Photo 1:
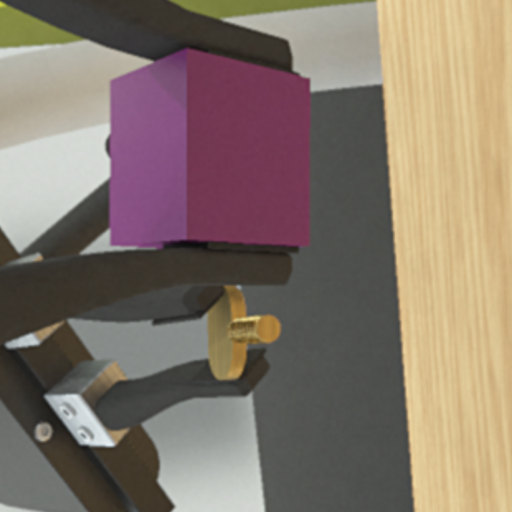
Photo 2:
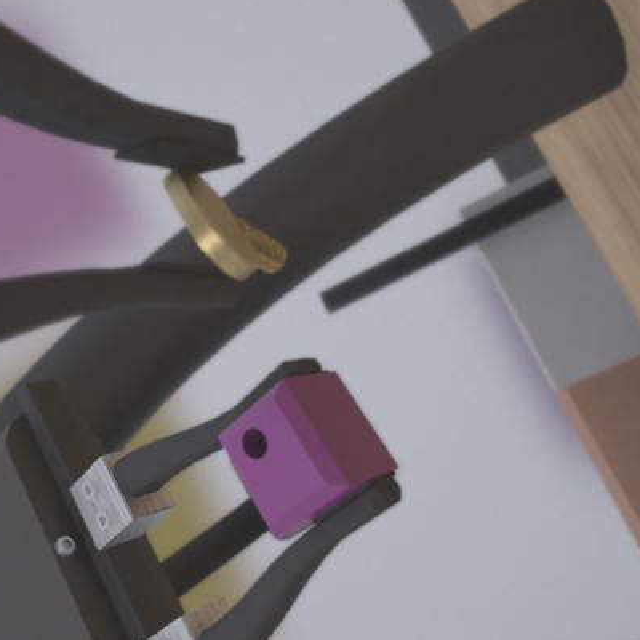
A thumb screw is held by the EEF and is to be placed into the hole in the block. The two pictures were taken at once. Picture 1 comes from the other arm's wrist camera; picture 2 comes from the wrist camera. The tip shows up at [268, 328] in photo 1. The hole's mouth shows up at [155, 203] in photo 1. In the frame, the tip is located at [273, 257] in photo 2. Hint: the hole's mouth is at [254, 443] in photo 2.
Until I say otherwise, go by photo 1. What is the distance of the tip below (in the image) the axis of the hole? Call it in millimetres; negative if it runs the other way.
20.1

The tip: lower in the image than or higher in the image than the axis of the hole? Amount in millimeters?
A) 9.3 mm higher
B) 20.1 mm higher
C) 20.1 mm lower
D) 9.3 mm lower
C

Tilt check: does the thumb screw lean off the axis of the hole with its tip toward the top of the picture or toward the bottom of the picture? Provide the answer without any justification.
up

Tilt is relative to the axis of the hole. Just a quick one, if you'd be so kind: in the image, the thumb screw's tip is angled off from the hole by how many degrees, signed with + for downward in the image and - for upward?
-5°

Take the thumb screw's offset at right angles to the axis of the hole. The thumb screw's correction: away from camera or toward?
Toward the camera.

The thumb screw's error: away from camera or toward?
Away from the camera.

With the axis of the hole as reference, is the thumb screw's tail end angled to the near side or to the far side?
far side

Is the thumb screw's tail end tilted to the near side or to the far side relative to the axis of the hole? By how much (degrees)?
far side, 16 deg

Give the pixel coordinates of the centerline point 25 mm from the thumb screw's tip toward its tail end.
[216, 332]

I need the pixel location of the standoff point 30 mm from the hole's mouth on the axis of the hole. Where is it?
[60, 218]

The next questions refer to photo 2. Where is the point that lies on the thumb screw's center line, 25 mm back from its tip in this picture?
[191, 208]

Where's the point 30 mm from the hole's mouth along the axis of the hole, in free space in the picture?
[133, 473]

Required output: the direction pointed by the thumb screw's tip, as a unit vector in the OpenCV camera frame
[0.52, 0.17, 0.84]

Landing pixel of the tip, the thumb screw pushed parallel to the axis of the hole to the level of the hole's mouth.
[304, 259]

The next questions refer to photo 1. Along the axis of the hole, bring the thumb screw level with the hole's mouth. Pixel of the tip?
[303, 330]
